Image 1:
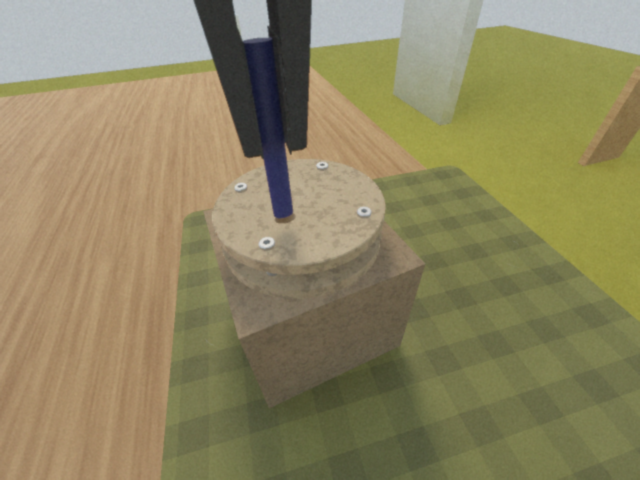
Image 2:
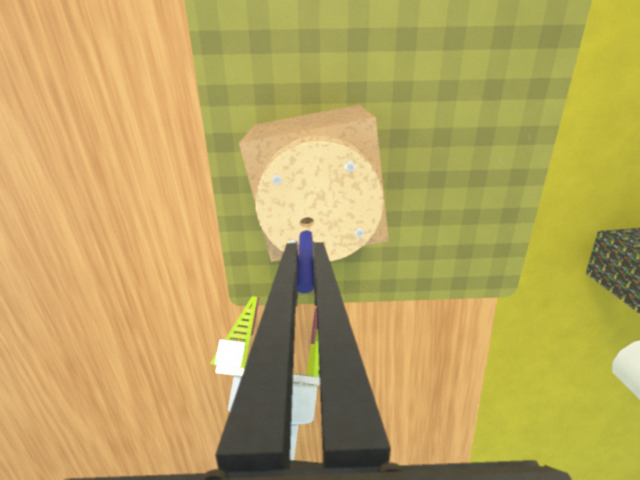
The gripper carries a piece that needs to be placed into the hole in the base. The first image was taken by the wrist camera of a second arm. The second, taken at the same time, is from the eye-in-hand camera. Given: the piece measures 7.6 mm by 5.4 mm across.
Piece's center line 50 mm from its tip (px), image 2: (305, 282)
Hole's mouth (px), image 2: (307, 222)

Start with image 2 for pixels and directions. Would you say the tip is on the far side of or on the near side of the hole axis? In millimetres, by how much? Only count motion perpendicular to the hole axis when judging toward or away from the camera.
Far side, 4.8 mm
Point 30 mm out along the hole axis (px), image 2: (307, 246)
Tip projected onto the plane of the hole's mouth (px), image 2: (305, 230)
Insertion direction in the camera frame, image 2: [-0.03, -0.43, 0.90]
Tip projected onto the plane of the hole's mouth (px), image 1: (285, 225)
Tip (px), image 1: (283, 213)
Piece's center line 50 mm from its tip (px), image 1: (259, 59)
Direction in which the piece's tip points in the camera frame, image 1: [0.04, 0.72, 0.69]
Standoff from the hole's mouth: 6.2 mm

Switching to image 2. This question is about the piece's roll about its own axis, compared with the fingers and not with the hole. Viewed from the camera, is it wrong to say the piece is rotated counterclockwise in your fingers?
No

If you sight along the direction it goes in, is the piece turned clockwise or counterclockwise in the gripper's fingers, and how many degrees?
Counterclockwise, 10.2 degrees
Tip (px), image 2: (305, 234)
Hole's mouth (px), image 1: (285, 217)
